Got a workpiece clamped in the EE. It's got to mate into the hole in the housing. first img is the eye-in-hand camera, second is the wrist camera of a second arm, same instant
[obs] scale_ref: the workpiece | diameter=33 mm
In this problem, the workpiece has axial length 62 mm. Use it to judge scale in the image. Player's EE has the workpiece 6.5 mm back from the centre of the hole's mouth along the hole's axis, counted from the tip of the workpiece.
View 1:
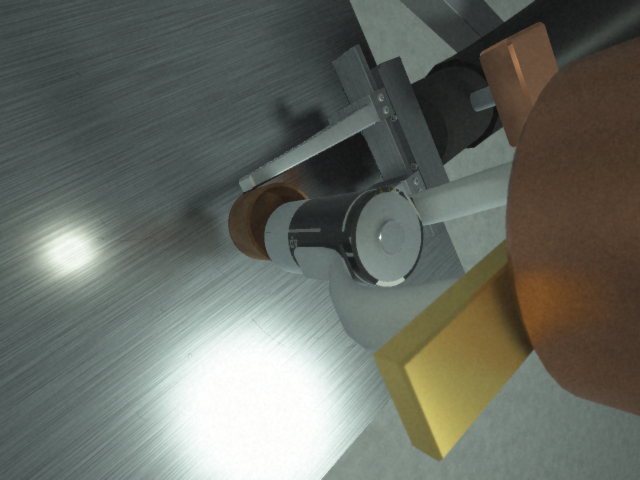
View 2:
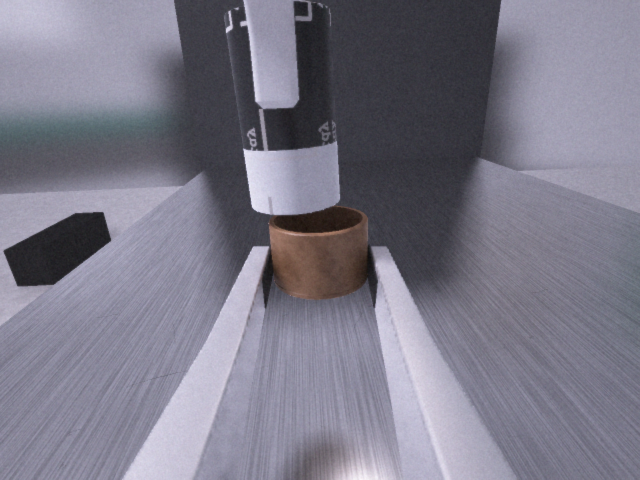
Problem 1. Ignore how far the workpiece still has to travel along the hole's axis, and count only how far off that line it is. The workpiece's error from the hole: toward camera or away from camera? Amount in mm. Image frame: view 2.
Away from camera, 1.2 mm.
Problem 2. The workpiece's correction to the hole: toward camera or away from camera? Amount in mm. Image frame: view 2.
Toward camera, 1.2 mm.
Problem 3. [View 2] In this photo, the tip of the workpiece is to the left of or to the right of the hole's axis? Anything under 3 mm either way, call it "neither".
left
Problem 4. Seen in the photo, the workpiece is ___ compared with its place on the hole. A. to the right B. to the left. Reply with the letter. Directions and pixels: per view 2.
B
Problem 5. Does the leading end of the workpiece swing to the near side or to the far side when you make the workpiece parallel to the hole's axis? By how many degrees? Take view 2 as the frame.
near side, 1 deg
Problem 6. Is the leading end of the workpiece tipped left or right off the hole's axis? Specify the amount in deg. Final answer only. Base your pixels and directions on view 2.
right, 2 deg
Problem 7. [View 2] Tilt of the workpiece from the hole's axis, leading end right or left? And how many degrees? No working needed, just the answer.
right, 2 deg
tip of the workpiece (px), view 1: (296,237)
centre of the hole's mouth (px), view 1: (283,221)
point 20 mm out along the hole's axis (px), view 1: (304,219)
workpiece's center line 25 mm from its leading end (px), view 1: (327,237)
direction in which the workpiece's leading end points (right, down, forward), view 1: [-0.54, -0.02, 0.84]
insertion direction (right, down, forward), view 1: [-0.52, 0.00, 0.86]
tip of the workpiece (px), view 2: (296,201)
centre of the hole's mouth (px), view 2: (318,218)
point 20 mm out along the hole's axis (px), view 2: (315,165)
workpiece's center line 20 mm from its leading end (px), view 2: (290,147)
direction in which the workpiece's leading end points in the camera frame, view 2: [0.07, 0.92, 0.37]
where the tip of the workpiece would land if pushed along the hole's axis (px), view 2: (297,218)
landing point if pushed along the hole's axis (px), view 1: (289,237)
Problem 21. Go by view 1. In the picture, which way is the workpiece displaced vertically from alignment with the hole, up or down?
Down
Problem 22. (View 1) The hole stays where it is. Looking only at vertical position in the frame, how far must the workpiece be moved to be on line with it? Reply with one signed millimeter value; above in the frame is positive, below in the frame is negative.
+7.6 mm
